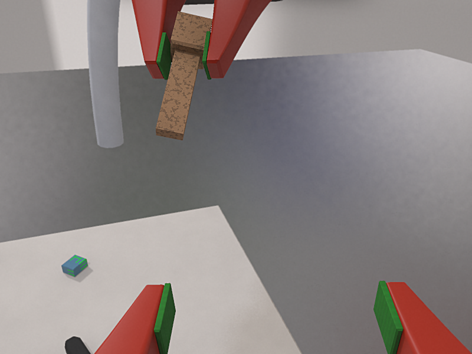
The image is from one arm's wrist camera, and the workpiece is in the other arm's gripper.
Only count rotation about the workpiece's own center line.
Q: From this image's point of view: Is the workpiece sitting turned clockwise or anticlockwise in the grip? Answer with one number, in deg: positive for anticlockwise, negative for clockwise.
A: -17
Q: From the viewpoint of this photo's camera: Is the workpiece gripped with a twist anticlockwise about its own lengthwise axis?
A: no
